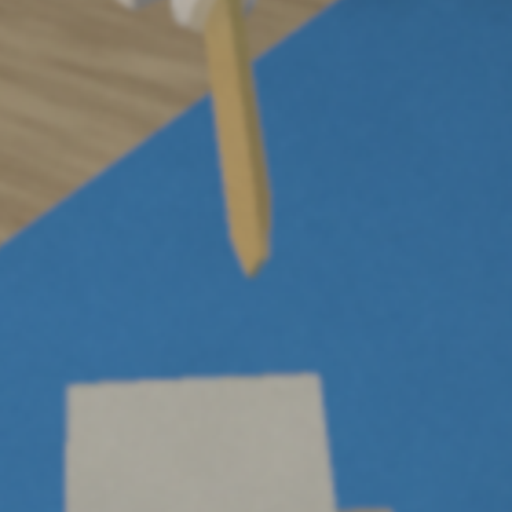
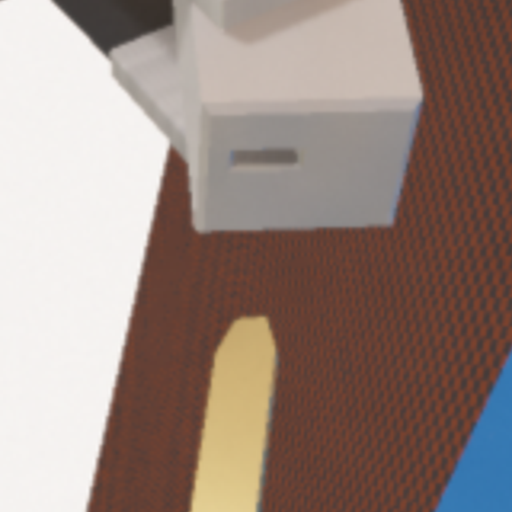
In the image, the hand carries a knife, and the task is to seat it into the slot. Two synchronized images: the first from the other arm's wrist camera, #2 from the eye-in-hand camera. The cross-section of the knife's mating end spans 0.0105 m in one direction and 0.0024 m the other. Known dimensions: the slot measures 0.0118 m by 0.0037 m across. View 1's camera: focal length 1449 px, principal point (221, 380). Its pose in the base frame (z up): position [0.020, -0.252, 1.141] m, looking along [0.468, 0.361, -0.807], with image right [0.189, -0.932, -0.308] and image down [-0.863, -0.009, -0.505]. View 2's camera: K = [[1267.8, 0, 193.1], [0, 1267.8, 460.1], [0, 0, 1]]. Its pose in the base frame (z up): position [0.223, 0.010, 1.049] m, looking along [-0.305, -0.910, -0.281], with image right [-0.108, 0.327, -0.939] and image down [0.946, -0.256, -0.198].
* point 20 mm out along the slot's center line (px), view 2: (278, 246)
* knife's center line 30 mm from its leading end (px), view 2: (232, 459)
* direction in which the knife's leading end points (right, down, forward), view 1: [0.11, 0.89, -0.45]
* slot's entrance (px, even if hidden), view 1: (167, 428)
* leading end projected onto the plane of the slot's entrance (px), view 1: (271, 405)
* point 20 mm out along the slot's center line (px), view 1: (162, 315)
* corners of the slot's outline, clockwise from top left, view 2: (233, 153), (301, 151), (298, 166), (232, 168)
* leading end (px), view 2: (251, 320)
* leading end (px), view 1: (257, 267)
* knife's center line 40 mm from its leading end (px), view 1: (226, 46)
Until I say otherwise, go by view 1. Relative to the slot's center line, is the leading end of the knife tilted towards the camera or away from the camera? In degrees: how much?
away, 12°
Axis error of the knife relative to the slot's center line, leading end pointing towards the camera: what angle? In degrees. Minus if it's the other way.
-12
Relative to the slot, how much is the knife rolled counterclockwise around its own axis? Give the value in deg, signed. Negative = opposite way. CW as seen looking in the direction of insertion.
18
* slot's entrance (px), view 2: (266, 160)
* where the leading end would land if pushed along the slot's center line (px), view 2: (239, 214)
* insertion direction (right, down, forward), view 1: [0.06, 0.78, -0.62]
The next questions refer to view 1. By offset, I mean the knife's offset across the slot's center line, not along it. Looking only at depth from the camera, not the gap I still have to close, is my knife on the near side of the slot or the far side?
It's on the near side.
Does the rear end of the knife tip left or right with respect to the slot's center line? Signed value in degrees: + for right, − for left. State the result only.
-3
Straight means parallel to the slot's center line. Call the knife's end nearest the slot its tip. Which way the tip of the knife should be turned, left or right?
It should be turned to the left.
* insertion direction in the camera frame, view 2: [-0.07, -0.85, 0.52]
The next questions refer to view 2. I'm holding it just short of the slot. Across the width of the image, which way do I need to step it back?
To the right.
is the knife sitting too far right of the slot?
no
